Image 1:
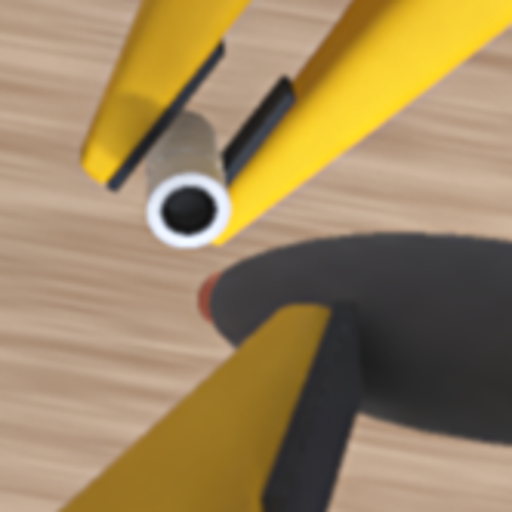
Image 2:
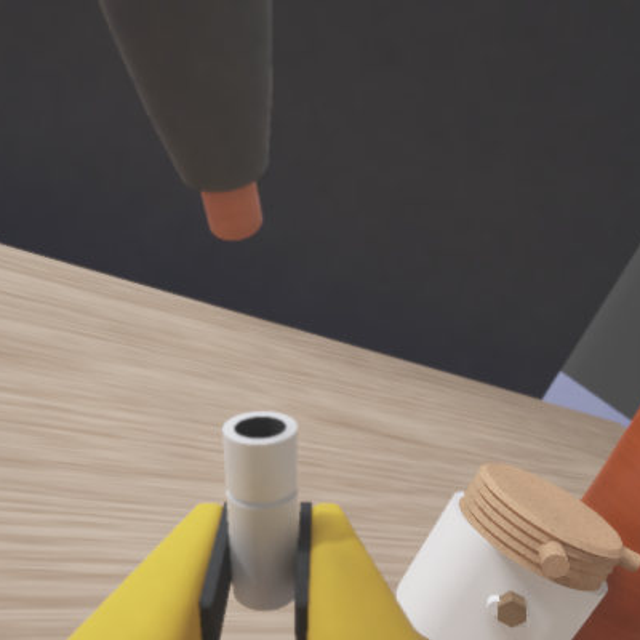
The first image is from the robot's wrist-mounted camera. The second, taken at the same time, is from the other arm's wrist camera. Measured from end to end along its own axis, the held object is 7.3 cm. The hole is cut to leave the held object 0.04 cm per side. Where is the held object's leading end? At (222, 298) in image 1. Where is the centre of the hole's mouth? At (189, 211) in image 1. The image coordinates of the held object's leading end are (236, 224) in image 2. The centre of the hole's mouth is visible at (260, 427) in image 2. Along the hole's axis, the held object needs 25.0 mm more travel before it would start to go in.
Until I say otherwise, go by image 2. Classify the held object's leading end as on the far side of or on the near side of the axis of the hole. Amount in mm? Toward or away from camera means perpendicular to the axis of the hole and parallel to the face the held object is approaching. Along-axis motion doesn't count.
1 mm to the near side

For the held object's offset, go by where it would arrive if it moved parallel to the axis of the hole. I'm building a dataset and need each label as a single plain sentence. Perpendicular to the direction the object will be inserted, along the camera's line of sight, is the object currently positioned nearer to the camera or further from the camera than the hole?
It is positioned nearer to the camera.

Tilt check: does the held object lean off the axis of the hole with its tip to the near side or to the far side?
Far side

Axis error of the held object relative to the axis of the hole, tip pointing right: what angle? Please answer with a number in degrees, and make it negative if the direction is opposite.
8

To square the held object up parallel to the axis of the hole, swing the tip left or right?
Left

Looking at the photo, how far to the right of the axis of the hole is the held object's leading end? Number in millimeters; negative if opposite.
-2

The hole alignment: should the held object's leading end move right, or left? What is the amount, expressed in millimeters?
2 mm right
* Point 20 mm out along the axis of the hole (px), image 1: (197, 282)
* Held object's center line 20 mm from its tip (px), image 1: (312, 312)
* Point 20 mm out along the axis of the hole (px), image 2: (253, 266)
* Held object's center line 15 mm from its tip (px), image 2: (207, 89)
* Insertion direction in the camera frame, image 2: [0.00, 0.92, 0.40]
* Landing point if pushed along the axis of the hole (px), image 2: (246, 432)
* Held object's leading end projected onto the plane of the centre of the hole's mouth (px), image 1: (208, 206)
